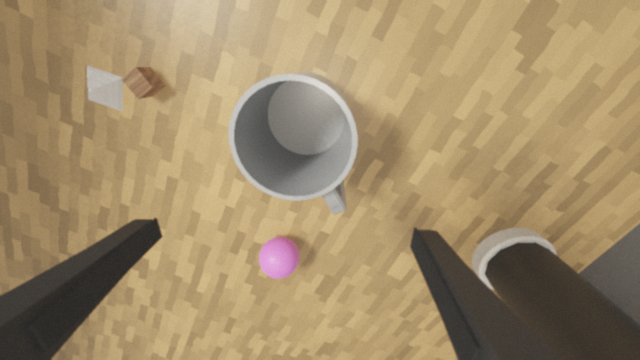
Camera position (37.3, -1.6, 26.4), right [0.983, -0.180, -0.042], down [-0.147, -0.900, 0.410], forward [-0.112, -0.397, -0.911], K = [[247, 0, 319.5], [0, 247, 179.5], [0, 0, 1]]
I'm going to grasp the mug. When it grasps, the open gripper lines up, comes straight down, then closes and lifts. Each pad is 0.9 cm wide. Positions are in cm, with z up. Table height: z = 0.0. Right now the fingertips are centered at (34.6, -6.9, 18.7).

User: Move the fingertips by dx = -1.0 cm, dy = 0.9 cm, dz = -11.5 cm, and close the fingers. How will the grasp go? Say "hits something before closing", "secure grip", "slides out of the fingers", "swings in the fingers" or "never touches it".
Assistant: secure grip

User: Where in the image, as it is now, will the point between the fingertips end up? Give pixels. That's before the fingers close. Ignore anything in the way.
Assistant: (294, 137)

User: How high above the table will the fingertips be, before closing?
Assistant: 7.2 cm
